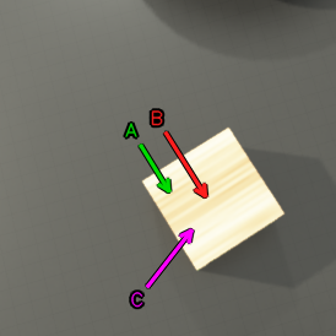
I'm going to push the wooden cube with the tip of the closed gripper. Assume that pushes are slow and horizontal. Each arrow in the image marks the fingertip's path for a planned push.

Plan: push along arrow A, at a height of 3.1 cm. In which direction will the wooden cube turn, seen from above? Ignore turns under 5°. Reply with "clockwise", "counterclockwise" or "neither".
counterclockwise
